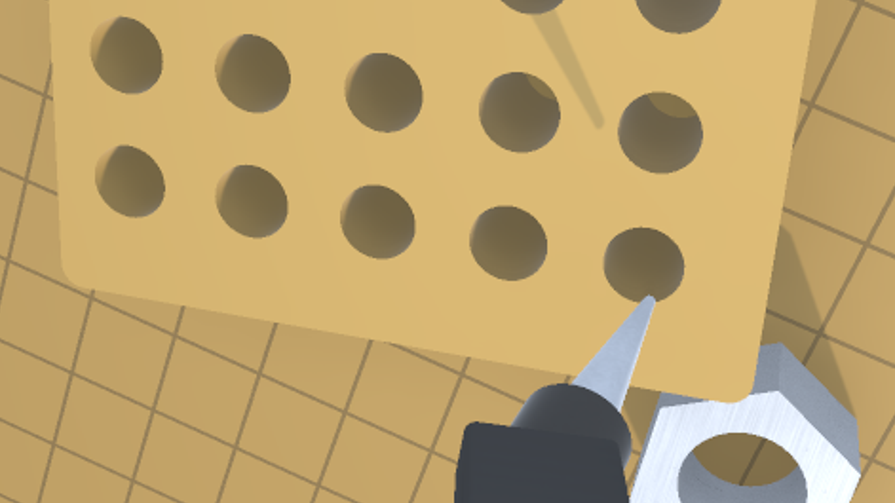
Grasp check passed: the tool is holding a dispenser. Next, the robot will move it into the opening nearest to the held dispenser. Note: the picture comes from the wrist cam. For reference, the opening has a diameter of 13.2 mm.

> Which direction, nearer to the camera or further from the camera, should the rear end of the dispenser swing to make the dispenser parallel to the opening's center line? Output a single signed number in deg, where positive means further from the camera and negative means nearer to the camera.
-9.4
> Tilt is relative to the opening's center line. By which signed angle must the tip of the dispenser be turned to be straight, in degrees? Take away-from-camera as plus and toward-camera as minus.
+9.4°
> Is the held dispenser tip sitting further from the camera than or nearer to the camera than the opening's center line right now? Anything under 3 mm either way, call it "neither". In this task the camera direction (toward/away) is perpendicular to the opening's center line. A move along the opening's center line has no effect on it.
neither
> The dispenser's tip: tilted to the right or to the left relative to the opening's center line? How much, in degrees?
Right, 6.8°
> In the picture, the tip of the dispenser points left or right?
right
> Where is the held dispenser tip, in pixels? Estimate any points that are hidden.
(649, 300)
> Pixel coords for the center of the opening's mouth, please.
(643, 265)
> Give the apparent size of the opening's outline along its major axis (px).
82 px
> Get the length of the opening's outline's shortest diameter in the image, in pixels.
75 px
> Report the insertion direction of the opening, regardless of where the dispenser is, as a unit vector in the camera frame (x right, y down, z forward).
[0.20, -0.31, 0.93]
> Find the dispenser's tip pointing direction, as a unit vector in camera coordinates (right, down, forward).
[0.35, -0.41, 0.84]
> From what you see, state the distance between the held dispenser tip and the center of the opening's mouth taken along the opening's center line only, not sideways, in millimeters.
11.8 mm
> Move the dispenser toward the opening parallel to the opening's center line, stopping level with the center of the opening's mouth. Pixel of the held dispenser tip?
(658, 270)
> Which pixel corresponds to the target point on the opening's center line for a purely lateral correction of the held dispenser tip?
(633, 295)
